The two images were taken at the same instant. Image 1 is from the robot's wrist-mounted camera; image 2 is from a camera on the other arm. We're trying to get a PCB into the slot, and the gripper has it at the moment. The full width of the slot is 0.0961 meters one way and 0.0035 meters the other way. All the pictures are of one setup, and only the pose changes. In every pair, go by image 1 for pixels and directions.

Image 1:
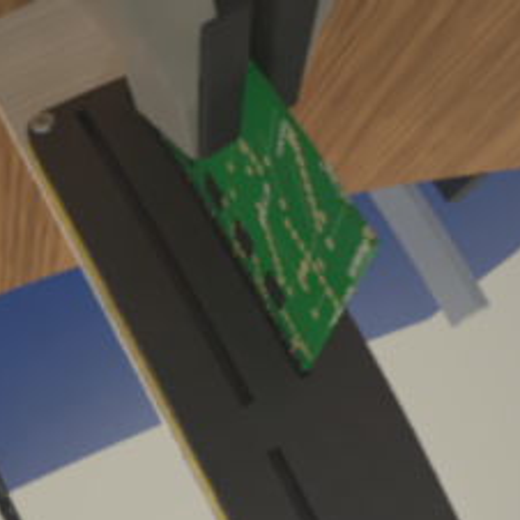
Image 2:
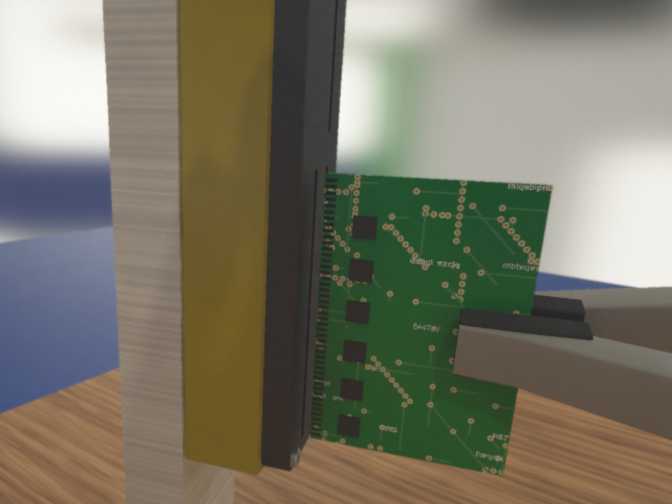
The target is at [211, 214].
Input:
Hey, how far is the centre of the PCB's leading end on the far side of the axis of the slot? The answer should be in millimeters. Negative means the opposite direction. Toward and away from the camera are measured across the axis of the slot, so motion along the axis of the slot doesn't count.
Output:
-0.1

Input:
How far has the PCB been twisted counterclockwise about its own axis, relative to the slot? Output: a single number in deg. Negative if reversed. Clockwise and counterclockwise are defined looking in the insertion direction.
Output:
0

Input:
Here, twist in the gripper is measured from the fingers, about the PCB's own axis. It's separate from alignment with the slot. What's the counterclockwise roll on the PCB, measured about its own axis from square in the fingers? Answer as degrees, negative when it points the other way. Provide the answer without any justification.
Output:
-12
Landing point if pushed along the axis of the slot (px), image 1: [211, 215]

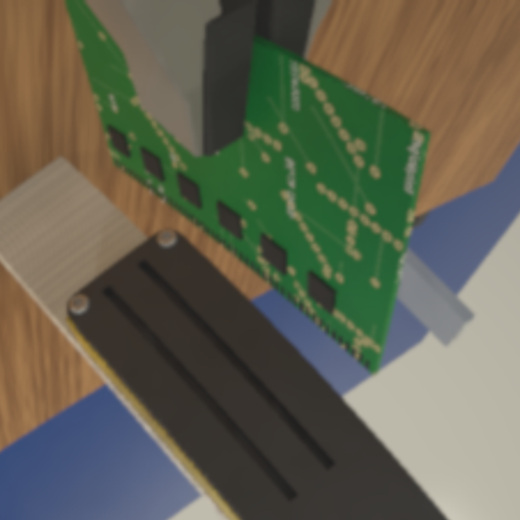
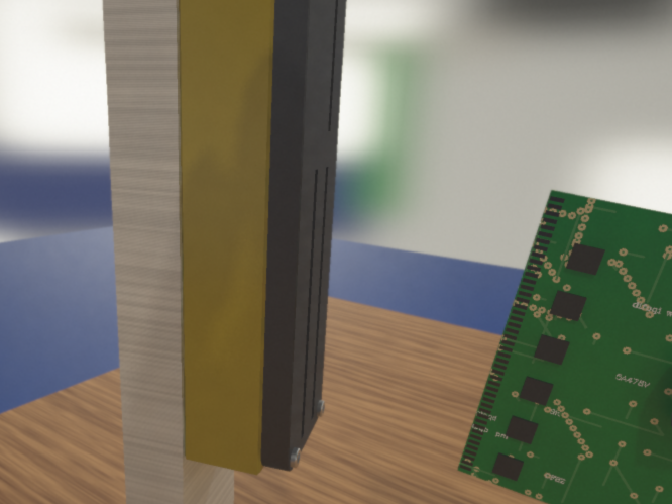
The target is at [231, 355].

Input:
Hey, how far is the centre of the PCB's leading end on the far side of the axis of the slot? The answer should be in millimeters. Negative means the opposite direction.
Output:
2.2

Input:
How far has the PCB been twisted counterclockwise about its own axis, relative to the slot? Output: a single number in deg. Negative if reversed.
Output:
1

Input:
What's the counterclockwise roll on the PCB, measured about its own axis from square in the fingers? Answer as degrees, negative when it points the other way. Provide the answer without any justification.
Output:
2
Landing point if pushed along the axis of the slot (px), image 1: [238, 349]

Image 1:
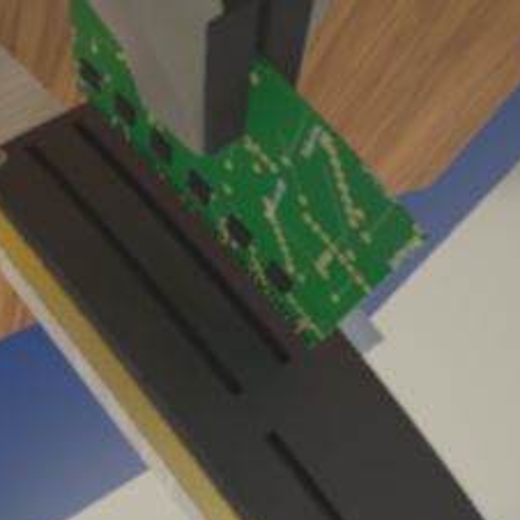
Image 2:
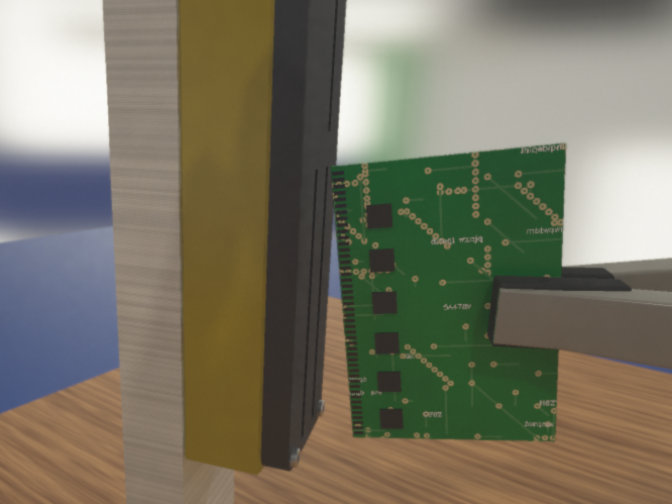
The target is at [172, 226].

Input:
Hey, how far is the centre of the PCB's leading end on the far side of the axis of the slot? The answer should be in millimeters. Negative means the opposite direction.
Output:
-0.6

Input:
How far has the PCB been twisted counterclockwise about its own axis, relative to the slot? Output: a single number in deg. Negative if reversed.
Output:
3

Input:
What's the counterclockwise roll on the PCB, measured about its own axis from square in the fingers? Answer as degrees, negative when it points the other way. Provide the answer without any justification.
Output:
-1
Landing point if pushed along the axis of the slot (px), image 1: [186, 229]

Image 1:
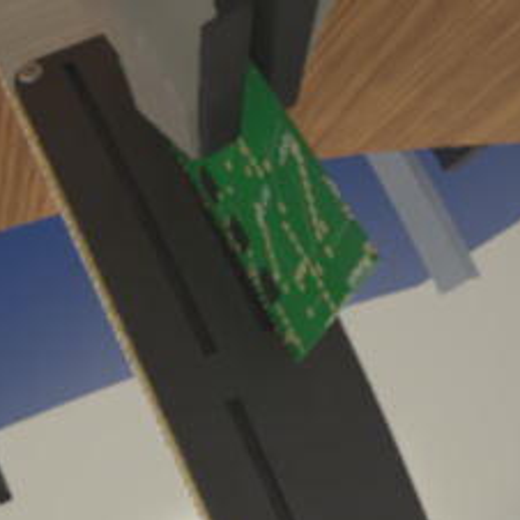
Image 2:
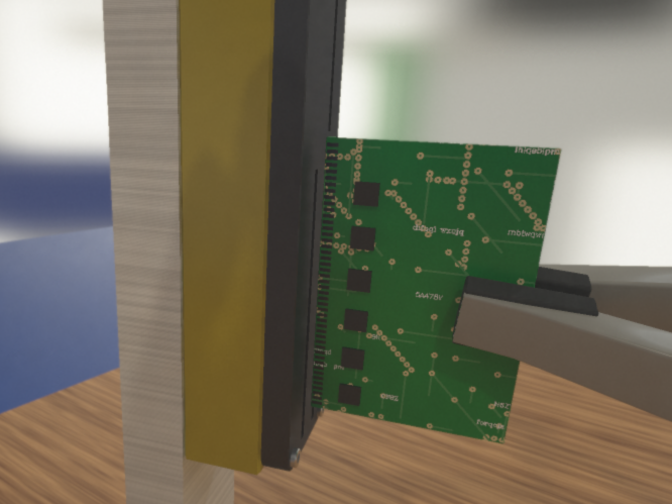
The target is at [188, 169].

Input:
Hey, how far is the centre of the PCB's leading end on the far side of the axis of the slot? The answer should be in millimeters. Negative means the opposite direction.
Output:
-9.9

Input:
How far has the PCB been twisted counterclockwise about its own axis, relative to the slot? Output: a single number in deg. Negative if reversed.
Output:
3

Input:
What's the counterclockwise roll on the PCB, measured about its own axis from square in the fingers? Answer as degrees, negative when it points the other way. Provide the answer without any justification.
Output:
-12
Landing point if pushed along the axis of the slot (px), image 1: [205, 204]
